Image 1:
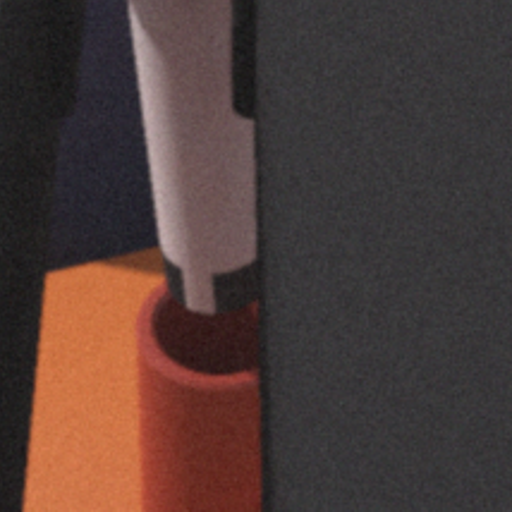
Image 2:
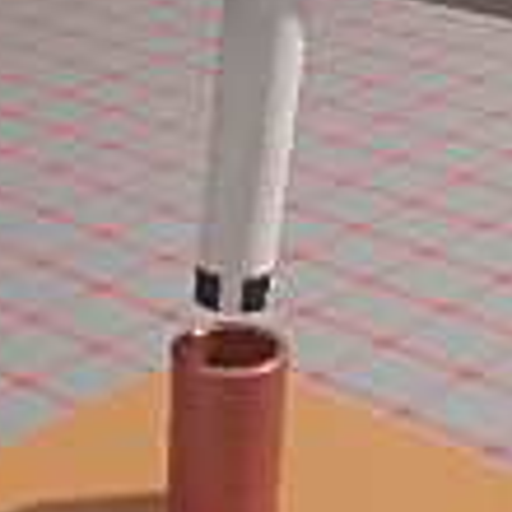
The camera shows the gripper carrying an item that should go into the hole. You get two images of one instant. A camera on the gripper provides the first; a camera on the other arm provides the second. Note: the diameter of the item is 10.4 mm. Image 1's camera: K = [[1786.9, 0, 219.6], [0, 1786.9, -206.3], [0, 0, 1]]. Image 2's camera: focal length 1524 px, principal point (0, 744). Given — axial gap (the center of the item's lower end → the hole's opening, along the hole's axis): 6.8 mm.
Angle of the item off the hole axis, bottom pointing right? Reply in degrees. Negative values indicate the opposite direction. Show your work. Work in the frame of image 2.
Bottom at (230, 298)
30 mm back along its center line: (258, 65)
If it were straight, that would be at (240, 68)
The difference has a component of 18.2 px right
At about 8.19 px/mm, that's 18.2 / 8.19 = 2.2 mm
Its top leans asin(2.2 / 30) = 4° that way, so its bottom points left
So: -4
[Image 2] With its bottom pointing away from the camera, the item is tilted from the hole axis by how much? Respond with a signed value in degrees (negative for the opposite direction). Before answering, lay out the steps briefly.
Bottom at (230, 298)
30 mm back along its center line: (258, 65)
If it were straight, that would be at (240, 68)
The difference has a component of 3.0 px away from the camera
At about 2.59 px/mm, that's 3.0 / 2.59 = 1.2 mm
Its top leans asin(1.2 / 30) = 2° that way, so its bottom points toward the camera
So: -2
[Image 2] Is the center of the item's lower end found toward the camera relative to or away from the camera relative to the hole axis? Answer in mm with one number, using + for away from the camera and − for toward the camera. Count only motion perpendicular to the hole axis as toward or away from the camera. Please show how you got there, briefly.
Image 2: bottom at (230, 298), hole at (229, 345)
Image 1: bottom at (219, 273), hole at (219, 322)
Let g be the gap along the axis, d the offset away from image 2's camera, and s the offset to the right in image 2
s ≈ -0.1 mm
In image 2 it looks 6.2 mm out along the axis: 0.9 g + 0.44 d = 6.2
In image 1 it looks 4.5 mm out along the axis: 0.7 g - 0.62 d + 0.35 s = 4.5
Solving: g = 6.7 mm, d = 0.3 mm
So: +0.3
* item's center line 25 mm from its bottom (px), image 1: (195, 66)
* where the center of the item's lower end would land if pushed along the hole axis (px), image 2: (228, 344)
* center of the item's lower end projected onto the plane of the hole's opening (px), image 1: (219, 325)
